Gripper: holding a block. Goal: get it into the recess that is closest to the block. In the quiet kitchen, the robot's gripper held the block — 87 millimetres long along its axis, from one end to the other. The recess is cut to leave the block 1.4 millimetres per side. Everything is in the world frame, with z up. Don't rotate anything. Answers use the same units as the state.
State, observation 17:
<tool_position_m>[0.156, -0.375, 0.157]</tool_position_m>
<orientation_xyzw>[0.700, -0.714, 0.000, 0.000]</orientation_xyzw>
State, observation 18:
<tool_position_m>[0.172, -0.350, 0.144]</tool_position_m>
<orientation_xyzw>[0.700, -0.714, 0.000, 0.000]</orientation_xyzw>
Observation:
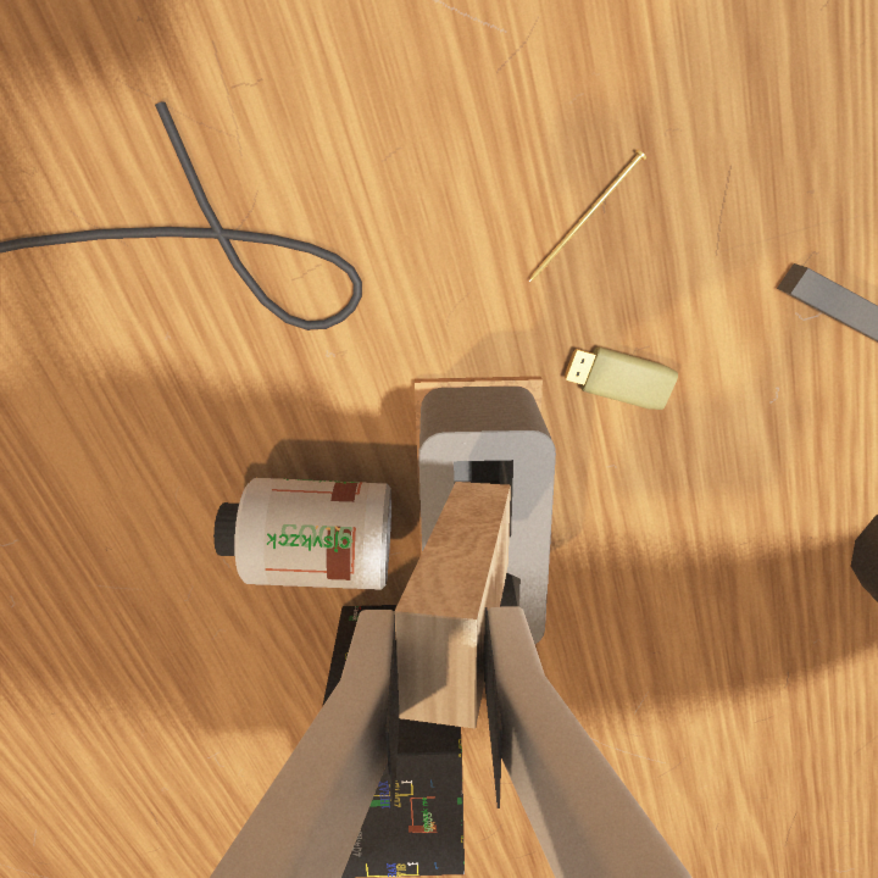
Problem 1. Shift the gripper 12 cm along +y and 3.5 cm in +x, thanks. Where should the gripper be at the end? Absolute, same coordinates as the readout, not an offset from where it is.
[0.207, -0.230, 0.144]
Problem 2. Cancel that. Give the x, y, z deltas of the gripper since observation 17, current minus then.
[0.016, 0.025, -0.013]
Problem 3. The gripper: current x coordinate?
0.172
